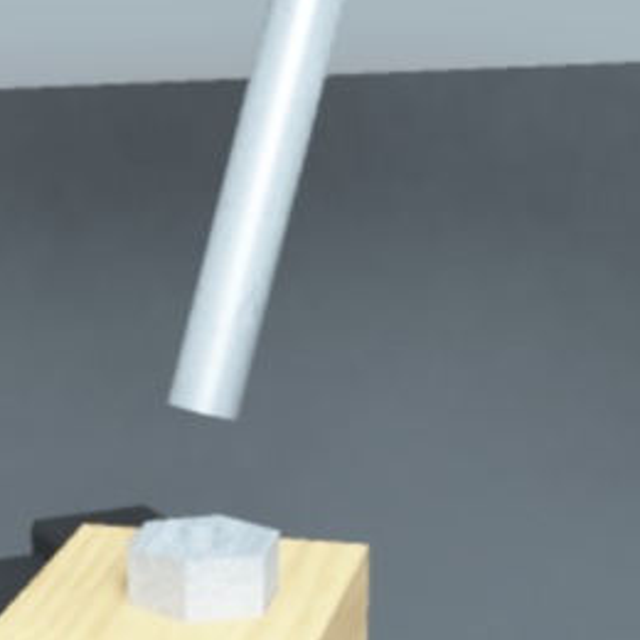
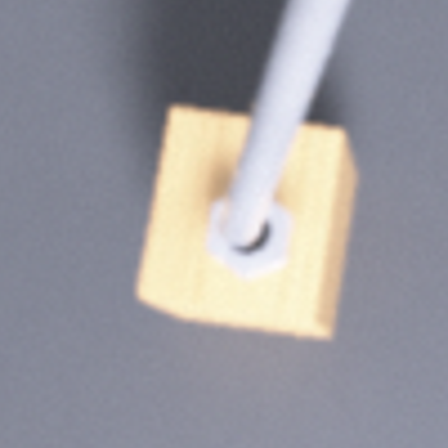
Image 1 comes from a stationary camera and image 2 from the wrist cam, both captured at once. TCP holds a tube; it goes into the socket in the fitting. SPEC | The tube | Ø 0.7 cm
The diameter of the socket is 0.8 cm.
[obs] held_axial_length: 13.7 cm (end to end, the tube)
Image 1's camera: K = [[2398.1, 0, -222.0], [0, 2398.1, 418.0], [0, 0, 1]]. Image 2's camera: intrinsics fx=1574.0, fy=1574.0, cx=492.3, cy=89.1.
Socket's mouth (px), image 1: (203, 538)
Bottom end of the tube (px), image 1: (202, 411)
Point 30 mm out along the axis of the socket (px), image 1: (203, 247)
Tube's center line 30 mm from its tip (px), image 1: (277, 116)
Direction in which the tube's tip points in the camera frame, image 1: [-0.23, 0.97, 0.09]
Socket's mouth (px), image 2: (248, 231)
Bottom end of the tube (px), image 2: (238, 226)
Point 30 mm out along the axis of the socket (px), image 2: (226, 207)
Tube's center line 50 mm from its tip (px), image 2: (281, 104)
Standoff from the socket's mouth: 13.6 mm
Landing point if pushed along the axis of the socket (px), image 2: (247, 236)
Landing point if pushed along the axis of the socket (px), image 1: (202, 540)
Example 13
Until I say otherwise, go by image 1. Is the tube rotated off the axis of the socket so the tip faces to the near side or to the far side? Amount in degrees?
Near side, 12 degrees
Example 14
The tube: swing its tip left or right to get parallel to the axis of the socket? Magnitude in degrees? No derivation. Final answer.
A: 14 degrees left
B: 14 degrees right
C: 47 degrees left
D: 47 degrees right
B
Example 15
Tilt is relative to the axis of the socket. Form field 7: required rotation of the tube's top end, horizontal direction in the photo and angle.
Left, 14°
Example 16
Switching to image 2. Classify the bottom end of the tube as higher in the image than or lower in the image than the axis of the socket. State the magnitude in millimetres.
Lower, 0.8 mm
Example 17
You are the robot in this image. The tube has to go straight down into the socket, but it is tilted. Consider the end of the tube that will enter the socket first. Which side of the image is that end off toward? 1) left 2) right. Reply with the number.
1
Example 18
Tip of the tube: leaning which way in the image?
Left
